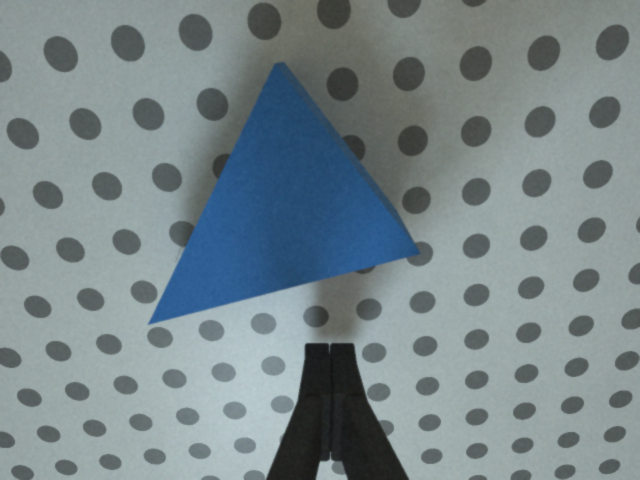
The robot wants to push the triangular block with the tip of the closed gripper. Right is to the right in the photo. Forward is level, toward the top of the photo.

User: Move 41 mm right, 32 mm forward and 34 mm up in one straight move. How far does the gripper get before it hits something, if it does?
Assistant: All the way

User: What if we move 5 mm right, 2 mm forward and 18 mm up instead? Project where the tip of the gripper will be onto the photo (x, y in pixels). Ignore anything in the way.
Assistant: [351, 417]
